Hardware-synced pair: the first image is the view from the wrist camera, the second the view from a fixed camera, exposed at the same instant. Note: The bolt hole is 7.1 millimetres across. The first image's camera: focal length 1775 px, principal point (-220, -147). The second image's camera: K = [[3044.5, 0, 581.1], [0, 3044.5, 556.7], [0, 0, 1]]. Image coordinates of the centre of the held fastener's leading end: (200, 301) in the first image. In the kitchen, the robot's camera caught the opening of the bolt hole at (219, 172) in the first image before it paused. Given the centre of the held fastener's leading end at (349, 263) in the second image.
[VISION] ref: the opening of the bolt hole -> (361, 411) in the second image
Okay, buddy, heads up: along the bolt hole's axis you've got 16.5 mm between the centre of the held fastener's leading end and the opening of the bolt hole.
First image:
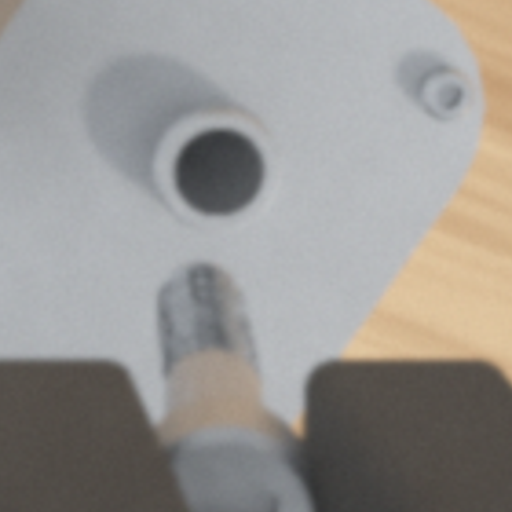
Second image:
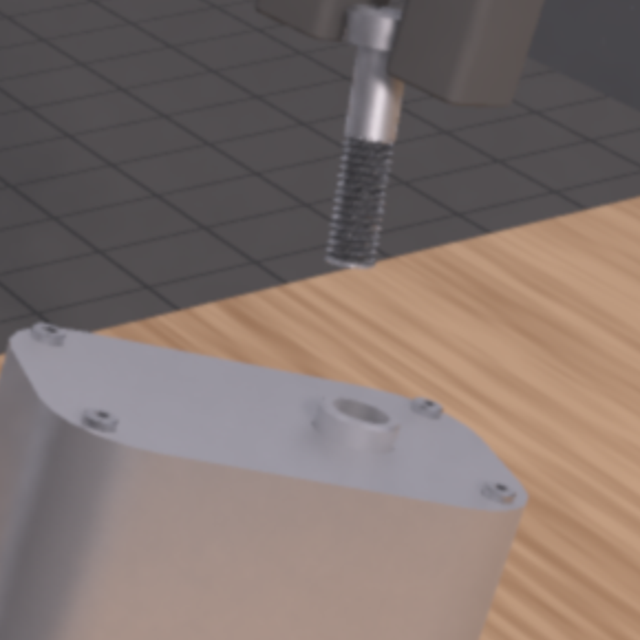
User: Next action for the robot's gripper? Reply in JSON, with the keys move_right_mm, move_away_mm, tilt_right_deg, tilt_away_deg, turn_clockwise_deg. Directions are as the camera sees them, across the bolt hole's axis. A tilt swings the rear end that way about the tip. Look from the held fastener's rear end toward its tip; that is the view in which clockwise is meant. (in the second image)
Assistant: {"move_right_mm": 6.4, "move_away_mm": 0.2, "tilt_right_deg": 9, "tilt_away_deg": -6, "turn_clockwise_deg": 0}
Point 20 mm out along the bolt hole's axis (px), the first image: (293, 266)
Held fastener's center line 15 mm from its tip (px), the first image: (214, 397)
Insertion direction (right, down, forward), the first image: [0.00, -0.13, 0.99]
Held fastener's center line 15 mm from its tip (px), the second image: (370, 134)
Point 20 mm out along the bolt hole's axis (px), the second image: (412, 252)
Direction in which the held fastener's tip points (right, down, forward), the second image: [-0.17, 0.96, 0.23]
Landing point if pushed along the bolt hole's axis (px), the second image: (308, 394)
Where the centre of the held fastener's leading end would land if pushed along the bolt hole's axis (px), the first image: (150, 219)

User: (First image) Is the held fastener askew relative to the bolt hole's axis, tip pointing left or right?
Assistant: Right
